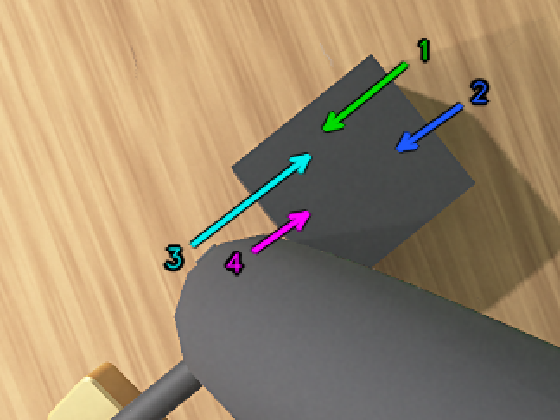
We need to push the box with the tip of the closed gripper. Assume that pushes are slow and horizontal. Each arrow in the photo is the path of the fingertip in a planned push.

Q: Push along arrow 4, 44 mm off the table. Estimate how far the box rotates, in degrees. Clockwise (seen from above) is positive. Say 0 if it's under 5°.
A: 0
